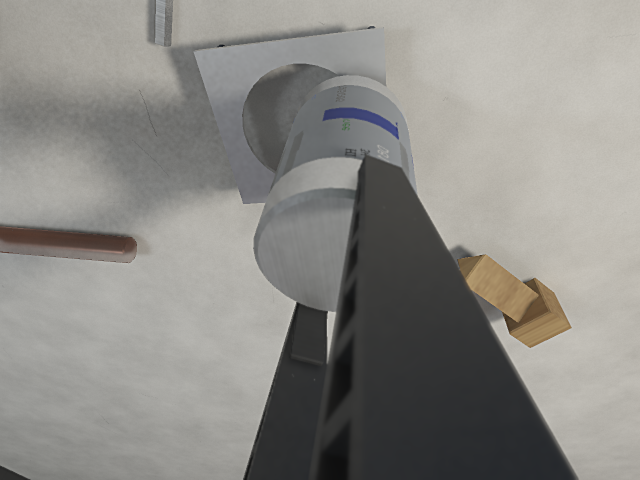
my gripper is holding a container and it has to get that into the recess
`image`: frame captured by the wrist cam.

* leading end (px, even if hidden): [350, 130]
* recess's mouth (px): [304, 129]
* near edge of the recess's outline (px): [313, 64]
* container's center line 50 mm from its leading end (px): [345, 186]
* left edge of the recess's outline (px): [242, 117]
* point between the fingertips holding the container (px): [341, 244]
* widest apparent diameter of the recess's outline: 128 px
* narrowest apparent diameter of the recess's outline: 117 px
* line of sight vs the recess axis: 25 degrees
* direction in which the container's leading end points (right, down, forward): [0.08, -0.66, 0.75]
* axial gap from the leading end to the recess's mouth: 4.2 mm
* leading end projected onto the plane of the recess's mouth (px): [350, 127]
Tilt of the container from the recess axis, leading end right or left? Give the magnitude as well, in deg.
0 degrees
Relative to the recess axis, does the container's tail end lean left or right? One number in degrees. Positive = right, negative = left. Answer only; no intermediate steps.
0
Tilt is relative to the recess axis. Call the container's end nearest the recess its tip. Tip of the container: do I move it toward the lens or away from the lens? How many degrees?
Away from the lens, 2°
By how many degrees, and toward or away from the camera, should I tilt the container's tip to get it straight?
2 degrees, away from the camera.
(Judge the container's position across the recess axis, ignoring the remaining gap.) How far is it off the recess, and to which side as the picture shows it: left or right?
23.5 mm to the right
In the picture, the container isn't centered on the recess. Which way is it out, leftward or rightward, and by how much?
Rightward, 23.5 mm
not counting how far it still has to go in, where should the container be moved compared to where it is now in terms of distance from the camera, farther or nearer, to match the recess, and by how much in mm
farther, 6.2 mm
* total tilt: 2 degrees
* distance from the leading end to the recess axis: 24.3 mm
